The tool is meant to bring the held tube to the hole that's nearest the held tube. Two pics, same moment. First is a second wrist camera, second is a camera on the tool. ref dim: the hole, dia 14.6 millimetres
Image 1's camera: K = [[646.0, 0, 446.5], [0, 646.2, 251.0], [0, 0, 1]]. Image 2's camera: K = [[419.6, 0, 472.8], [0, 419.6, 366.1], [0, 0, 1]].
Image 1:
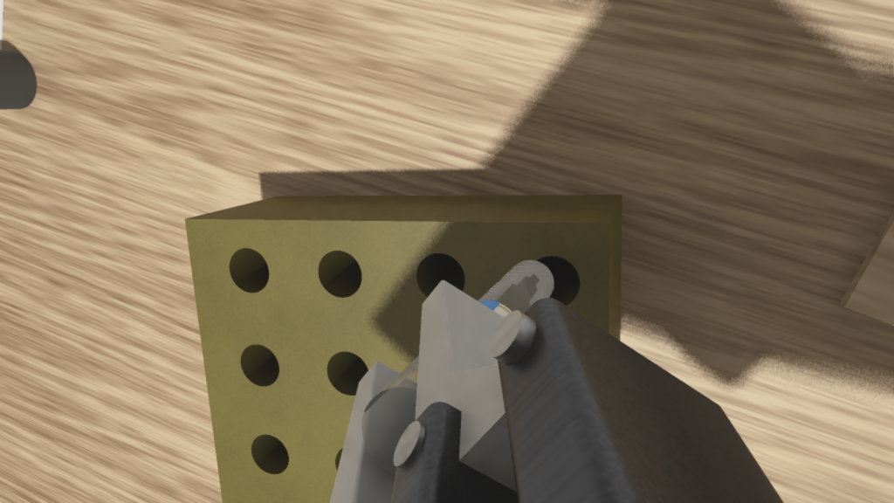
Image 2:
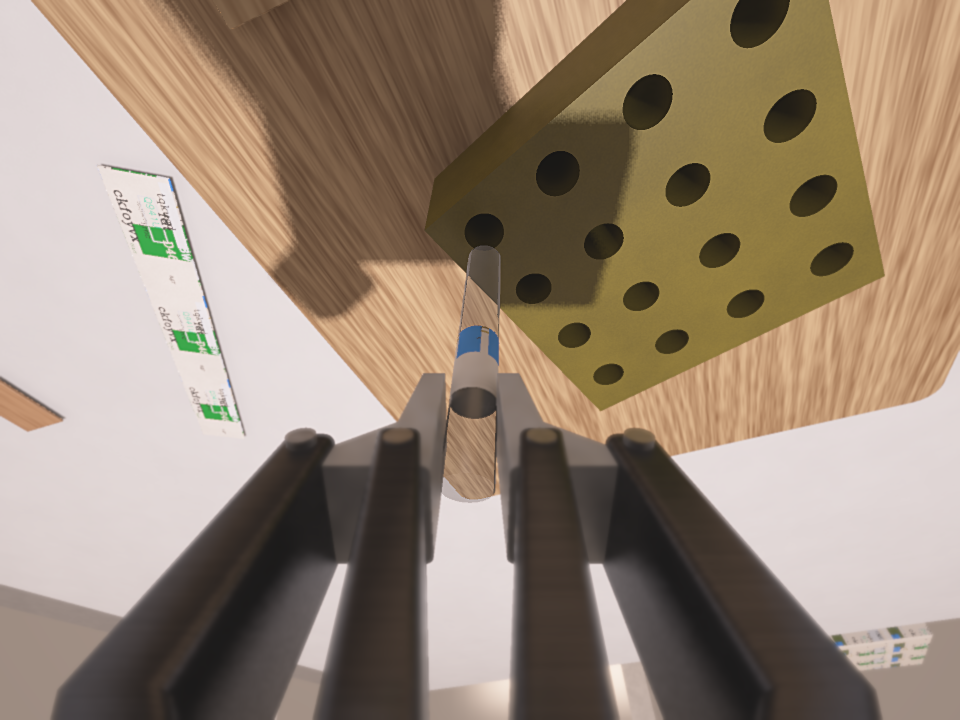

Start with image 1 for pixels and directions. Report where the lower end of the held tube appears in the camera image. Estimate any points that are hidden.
[531, 282]

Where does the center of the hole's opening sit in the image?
[552, 282]

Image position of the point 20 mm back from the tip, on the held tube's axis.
[516, 300]

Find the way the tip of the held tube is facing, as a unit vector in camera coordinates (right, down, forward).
[0.29, -0.16, 0.94]

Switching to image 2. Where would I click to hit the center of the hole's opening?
[484, 232]

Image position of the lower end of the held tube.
[484, 258]

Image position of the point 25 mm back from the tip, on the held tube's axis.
[481, 299]

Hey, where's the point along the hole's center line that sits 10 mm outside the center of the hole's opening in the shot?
[484, 245]

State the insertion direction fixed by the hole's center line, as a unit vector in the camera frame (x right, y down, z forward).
[0.00, -0.68, 0.73]

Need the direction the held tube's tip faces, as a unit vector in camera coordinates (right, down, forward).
[0.06, -0.70, 0.72]

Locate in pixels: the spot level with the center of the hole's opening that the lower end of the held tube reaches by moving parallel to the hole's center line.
[484, 244]

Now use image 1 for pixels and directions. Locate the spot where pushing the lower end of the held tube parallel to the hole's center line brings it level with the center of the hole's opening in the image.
[539, 271]

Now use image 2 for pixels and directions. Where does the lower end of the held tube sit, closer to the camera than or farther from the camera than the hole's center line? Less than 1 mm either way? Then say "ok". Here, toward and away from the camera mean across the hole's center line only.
farther

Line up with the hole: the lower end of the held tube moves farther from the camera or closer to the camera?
closer

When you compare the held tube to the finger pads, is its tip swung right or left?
right

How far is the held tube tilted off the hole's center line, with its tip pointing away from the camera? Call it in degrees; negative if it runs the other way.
-1

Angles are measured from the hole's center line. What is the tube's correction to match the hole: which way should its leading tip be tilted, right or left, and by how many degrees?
Left, 3 degrees

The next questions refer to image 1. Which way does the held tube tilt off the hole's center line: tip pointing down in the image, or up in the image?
down

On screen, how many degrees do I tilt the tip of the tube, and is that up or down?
3°, up
